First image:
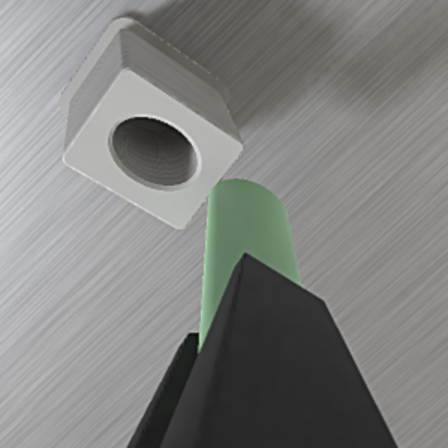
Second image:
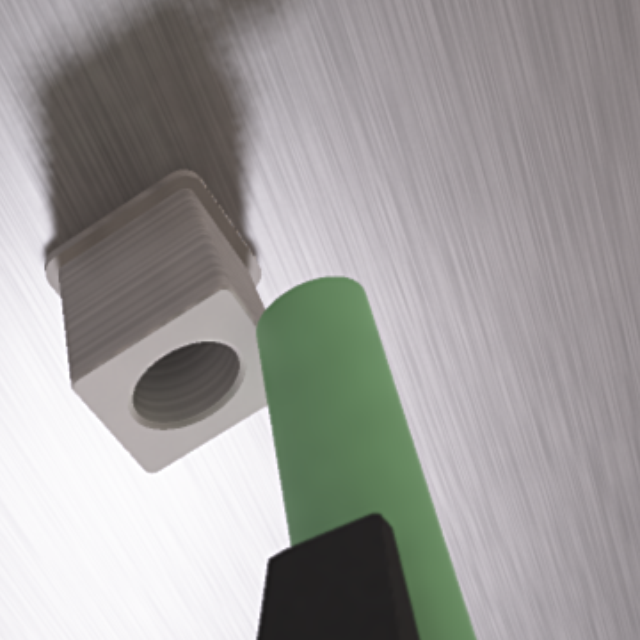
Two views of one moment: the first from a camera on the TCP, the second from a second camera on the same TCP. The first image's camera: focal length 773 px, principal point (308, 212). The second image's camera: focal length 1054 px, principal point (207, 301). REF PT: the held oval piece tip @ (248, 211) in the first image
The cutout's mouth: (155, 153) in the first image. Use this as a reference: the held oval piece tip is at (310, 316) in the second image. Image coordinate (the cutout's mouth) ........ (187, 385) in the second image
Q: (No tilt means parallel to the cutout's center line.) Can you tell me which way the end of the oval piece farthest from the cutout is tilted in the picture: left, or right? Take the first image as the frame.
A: Left
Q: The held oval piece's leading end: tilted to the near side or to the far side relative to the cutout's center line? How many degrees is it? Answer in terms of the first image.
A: 6° to the far side
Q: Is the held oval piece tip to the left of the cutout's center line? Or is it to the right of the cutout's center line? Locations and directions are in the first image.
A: right
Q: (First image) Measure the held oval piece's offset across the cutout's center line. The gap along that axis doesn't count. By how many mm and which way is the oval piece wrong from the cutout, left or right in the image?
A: 13 mm right
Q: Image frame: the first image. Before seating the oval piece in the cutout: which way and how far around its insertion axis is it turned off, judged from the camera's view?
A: counterclockwise 4°
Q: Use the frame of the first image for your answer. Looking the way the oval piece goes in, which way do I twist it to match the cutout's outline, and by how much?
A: Clockwise, 4°
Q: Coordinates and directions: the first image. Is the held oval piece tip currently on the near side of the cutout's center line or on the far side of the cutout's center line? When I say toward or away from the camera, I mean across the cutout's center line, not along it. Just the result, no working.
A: far side
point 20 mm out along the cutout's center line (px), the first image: (163, 199)
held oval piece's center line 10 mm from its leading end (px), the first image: (250, 232)
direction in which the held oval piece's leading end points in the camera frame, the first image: [-0.10, -0.36, 0.93]
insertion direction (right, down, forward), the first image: [-0.23, -0.41, 0.88]
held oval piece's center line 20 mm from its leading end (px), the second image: (335, 420)
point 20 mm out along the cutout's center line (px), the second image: (213, 479)
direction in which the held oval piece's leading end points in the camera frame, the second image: [-0.06, -0.58, 0.81]
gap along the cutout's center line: 3 mm
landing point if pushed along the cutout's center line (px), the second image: (305, 306)
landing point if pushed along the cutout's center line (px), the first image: (246, 205)
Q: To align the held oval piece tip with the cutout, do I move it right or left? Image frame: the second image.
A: left
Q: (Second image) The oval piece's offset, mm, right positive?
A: 19 mm
